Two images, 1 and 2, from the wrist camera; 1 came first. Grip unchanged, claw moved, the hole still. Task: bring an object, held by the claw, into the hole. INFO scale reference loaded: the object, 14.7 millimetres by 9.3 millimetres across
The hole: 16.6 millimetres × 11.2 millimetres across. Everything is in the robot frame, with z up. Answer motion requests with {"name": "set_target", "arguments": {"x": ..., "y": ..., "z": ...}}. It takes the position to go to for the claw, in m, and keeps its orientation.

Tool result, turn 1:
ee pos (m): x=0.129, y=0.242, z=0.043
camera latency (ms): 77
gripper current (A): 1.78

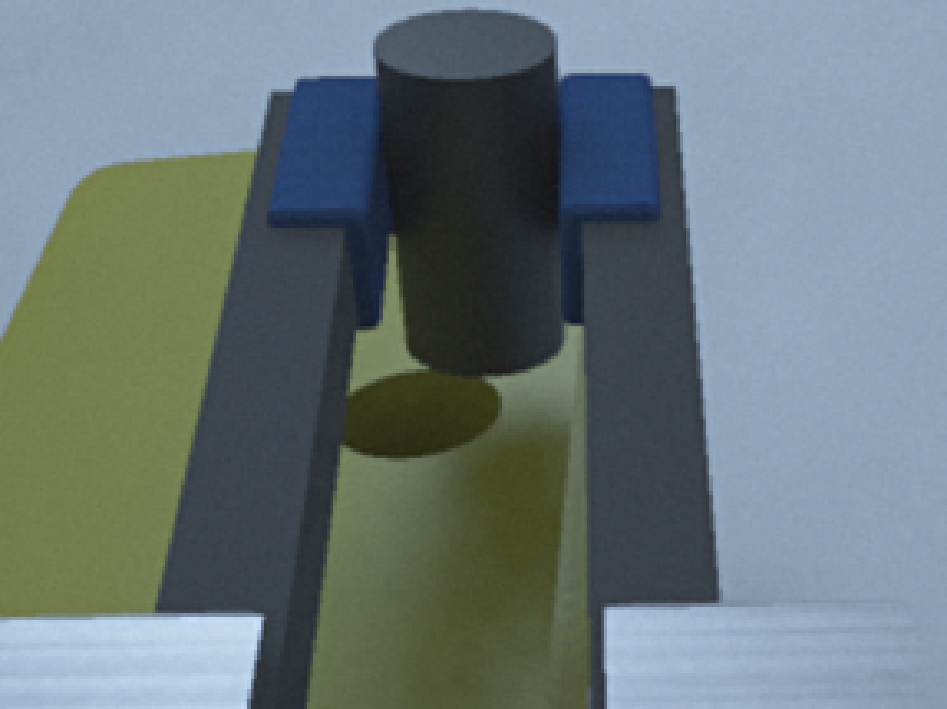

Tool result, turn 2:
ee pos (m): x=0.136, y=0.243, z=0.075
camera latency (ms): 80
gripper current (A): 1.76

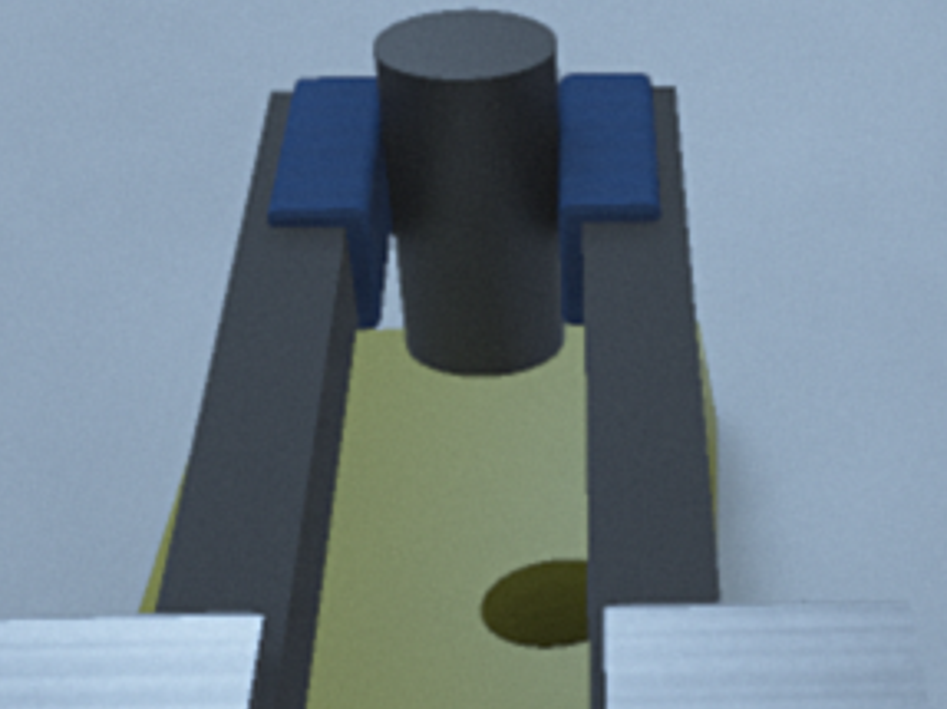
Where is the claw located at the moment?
x=0.136, y=0.243, z=0.075

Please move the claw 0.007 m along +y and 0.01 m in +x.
{"name": "set_target", "arguments": {"x": 0.146, "y": 0.250, "z": 0.075}}

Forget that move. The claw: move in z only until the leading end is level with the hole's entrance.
{"name": "set_target", "arguments": {"x": 0.136, "y": 0.243, "z": 0.035}}

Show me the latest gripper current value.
1.76 A

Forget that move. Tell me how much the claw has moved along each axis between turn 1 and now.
x=0.007, y=0.001, z=0.032
